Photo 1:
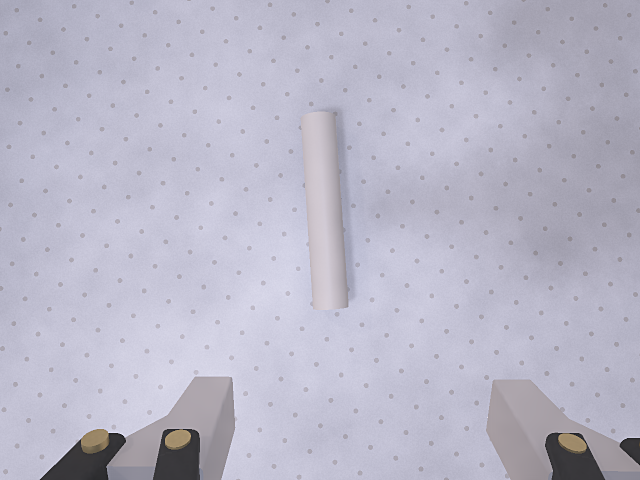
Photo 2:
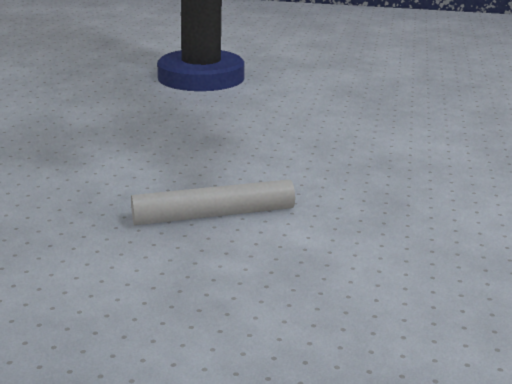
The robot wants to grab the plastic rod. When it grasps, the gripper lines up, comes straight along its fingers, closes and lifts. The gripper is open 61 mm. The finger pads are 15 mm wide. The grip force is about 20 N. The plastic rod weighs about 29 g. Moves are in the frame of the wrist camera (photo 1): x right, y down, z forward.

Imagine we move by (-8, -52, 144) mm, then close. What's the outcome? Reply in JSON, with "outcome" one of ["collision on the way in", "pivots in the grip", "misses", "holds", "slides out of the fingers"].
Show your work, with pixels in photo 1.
Open fingertips: (269, 217) and (378, 217)
Their height above the table: 8 mm
Way in: clear.
The fingers overlap it by 15 mm from their tips.
Width at the pads: 19 mm
Once gripped, the pads press on it about 5° from head-on.
Weight: about 29 g
Center of mass: (324, 211)
The pads can hold that.
Answer: {"outcome": "holds"}
